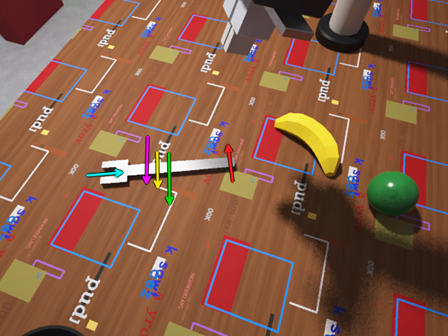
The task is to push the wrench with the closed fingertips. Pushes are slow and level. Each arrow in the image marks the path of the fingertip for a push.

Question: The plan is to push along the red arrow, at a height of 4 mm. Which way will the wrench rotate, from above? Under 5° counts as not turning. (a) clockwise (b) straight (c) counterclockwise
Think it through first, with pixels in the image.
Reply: The push goes from [232, 181] to [227, 145].
In the image, it goes mostly up.
The center of mass is at [163, 169].
The push's line passes right of the center of mass.
Pushing up, right of the center of mass, turns it counterclockwise.
Answer: c
